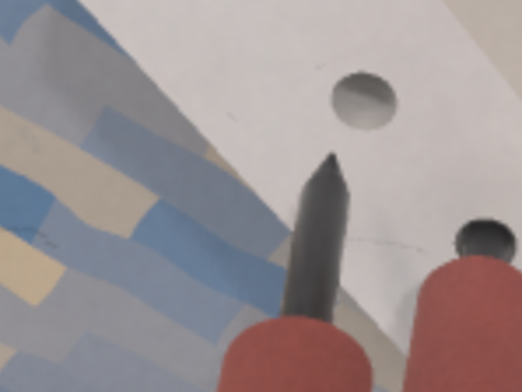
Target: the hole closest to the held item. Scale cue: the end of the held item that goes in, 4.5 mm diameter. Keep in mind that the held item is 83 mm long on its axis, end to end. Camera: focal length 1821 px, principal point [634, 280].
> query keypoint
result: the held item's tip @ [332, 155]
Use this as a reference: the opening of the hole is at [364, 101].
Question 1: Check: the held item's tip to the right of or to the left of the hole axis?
left

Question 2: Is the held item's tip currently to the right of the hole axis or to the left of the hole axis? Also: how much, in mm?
1.7 mm left

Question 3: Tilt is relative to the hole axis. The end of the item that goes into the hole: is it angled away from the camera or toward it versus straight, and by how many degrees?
Toward the camera, 2°

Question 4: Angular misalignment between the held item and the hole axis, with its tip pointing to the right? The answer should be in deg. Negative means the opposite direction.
-3

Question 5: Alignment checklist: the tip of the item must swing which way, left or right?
right

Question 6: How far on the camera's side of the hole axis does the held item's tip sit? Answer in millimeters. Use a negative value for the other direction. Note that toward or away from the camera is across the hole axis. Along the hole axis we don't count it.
-1.9

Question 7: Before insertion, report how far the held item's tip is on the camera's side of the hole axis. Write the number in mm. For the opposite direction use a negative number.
-1.9
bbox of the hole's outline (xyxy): [330, 72, 397, 130]
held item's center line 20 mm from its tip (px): [311, 288]
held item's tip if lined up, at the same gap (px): [354, 143]
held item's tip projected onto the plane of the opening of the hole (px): [342, 113]
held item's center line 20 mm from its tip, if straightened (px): [299, 278]
